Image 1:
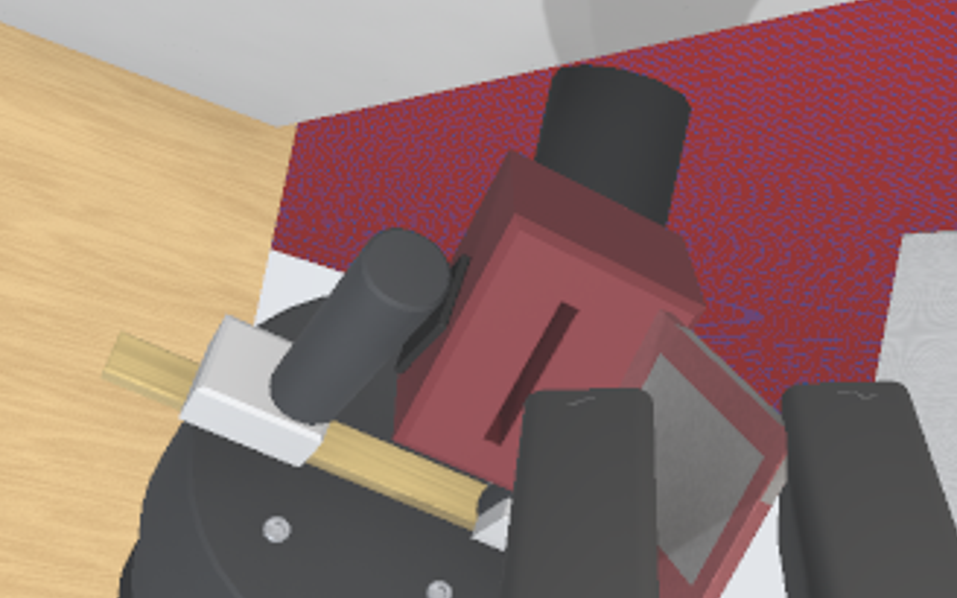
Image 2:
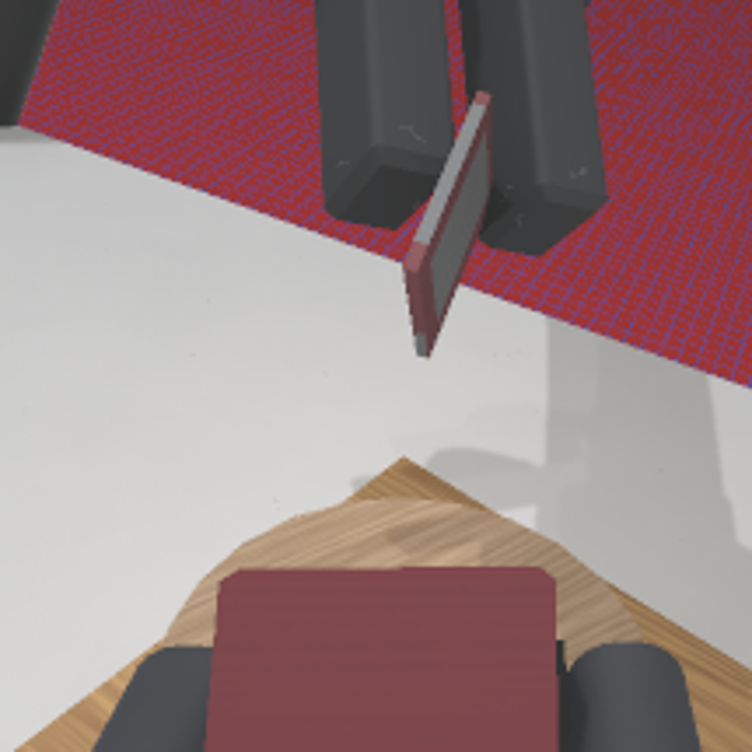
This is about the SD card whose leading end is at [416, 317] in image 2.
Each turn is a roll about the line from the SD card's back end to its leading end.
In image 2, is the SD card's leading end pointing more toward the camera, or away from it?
toward
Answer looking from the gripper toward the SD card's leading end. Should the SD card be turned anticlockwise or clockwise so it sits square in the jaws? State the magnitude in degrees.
31° anticlockwise
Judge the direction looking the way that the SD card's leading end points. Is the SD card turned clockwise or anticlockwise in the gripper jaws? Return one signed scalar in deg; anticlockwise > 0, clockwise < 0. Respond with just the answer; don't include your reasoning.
-31
